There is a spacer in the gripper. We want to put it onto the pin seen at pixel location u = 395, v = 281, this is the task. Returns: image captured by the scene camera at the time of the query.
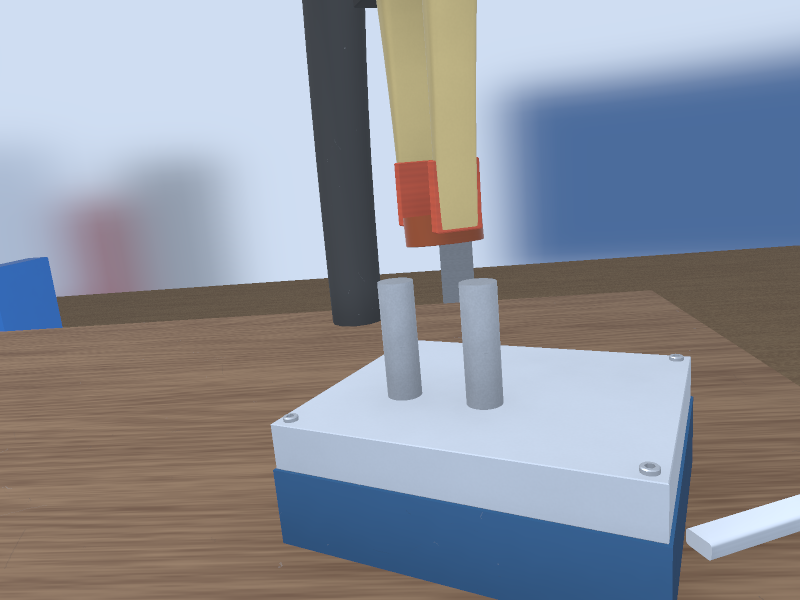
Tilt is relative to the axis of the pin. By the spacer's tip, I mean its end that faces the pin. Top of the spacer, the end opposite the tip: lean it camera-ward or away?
Camera-ward
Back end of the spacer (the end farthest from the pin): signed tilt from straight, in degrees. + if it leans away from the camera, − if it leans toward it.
4°
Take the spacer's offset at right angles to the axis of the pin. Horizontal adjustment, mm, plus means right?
-21.4 mm
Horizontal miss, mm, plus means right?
21.4 mm
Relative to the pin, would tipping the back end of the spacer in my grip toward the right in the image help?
Yes
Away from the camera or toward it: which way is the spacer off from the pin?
away
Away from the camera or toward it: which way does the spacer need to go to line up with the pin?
toward
